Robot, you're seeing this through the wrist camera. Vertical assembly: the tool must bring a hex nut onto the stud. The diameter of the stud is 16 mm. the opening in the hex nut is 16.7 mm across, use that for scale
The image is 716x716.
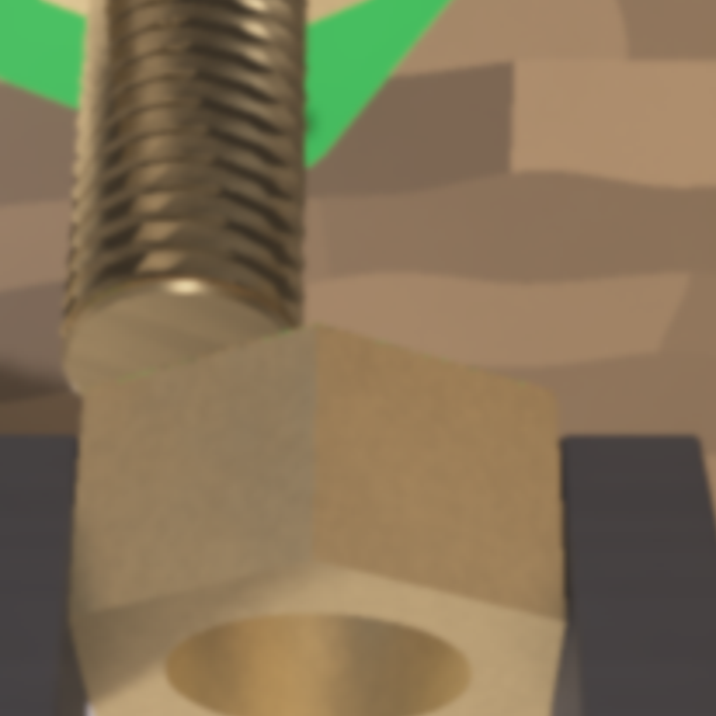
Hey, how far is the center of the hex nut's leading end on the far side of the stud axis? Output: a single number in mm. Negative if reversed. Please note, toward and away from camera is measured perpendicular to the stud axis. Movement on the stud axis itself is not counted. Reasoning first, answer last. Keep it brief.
Leading end at (322, 449), stud at (182, 365)
Gap along the axis ≈ 14.0 mm
Pushed straight on, it lands at (322, 264)
Its miss has a component of 104.1 px to the near side
Scale that way ≈ 10.4 px/mm
Offset = 104.1 / 10.4 = 10.0 mm
Answer: -10.0

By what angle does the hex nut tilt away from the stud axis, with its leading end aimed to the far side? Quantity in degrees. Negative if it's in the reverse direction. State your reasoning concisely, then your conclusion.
Leading end at (322, 449)
10 mm back along its center line: (319, 612)
If it were straight, that would be at (322, 597)
The difference has a component of 17.9 px to the far side
At about 10.24 px/mm, that's 17.9 / 10.24 = 1.7 mm
Its rear end leans asin(1.7 / 10) = 10° that way, so its leading end points to the near side
Answer: -10

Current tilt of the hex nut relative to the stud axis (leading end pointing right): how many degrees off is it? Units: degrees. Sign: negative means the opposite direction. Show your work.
Leading end at (322, 449)
10 mm back along its center line: (319, 612)
If it were straight, that would be at (322, 597)
The difference has a component of 1.9 px left
At about 18.34 px/mm, that's 1.9 / 18.34 = 0.1 mm
Its rear end leans asin(0.1 / 10) = 1° that way, so its leading end points right
Answer: 1
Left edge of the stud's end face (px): (67, 363)
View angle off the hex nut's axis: 63°
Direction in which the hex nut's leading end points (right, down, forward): [0.02, -0.86, 0.51]
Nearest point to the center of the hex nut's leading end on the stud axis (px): (173, 547)
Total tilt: 10°
